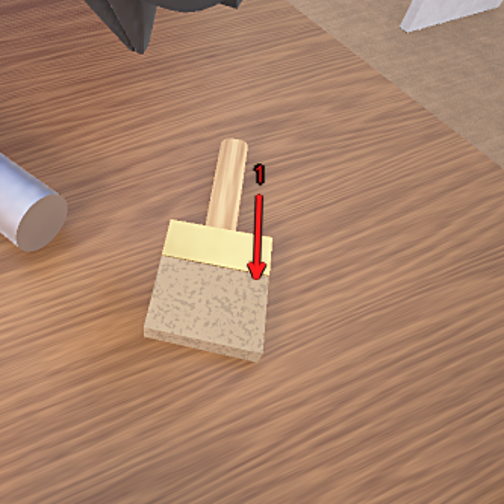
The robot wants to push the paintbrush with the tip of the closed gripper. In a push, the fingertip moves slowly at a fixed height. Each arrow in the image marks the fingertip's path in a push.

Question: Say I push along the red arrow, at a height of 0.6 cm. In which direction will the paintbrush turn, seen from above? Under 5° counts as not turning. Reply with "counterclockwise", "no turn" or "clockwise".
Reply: clockwise
